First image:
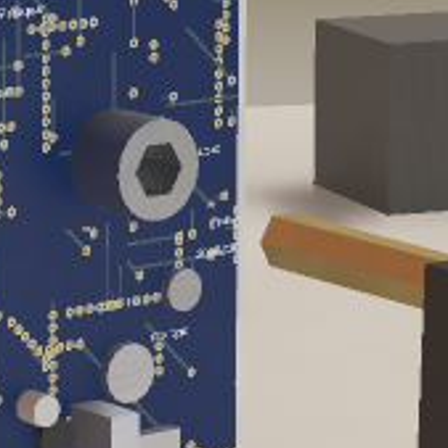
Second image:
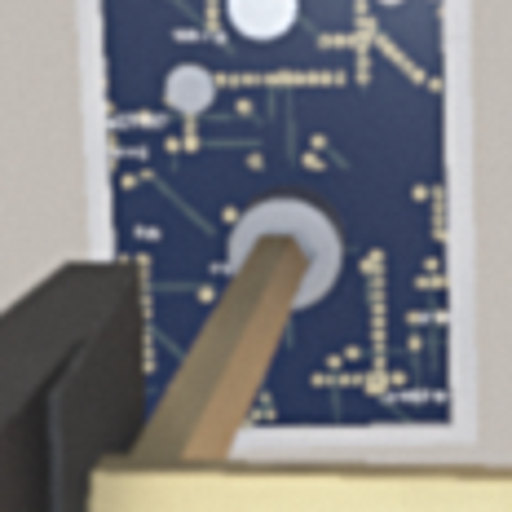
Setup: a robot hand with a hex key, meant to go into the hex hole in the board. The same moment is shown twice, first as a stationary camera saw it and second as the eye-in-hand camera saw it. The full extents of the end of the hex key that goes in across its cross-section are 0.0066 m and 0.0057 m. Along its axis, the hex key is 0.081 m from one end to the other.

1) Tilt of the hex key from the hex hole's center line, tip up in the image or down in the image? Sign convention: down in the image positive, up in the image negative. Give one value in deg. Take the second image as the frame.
1
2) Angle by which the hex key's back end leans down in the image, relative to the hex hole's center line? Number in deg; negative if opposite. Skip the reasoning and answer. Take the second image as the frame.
-1
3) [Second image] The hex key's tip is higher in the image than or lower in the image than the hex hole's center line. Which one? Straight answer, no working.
higher
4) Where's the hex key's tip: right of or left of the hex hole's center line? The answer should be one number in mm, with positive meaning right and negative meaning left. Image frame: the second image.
0.9
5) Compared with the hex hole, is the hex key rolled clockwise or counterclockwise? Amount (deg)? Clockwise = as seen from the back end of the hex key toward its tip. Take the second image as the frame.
clockwise, 2°
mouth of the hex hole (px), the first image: (158, 169)
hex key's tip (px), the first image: (279, 238)
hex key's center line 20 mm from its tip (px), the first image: (407, 273)
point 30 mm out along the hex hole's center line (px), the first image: (333, 211)
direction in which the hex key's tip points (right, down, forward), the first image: [-0.60, -0.14, 0.79]
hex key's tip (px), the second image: (276, 262)
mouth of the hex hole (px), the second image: (284, 254)
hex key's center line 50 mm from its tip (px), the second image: (209, 396)
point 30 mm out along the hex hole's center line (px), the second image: (261, 325)
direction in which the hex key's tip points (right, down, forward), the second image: [0.04, -0.17, 0.98]
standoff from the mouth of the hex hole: 22.3 mm
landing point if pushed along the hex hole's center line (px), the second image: (292, 215)
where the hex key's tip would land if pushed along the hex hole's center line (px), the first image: (151, 207)
